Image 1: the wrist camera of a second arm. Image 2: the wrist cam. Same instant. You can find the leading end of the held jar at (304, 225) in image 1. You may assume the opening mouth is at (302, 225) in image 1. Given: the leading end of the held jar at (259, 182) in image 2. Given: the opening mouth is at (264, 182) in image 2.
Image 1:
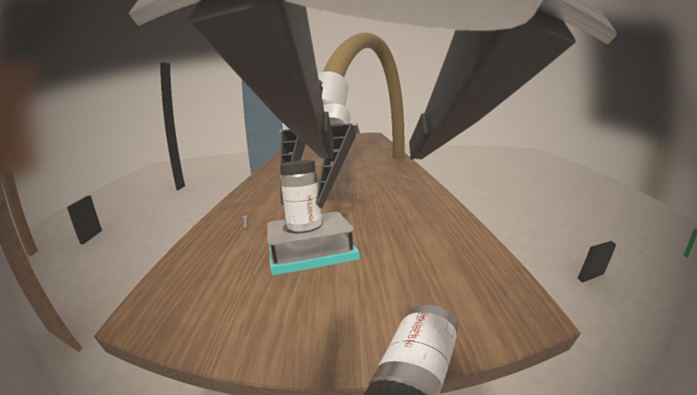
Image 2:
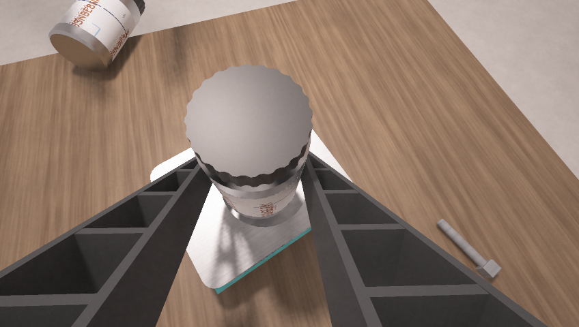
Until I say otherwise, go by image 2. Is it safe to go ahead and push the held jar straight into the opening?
Yes. It's lined up and straight, so slide it straight in.
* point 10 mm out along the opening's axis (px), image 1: (301, 218)
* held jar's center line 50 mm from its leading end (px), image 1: (300, 188)
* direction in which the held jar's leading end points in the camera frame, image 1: [0.07, 0.96, 0.26]
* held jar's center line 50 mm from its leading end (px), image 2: (255, 152)
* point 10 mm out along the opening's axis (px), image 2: (264, 178)
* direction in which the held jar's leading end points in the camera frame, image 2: [-0.03, 0.35, 0.94]
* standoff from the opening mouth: 0 mm
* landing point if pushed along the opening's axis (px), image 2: (259, 182)
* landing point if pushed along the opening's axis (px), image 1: (304, 225)
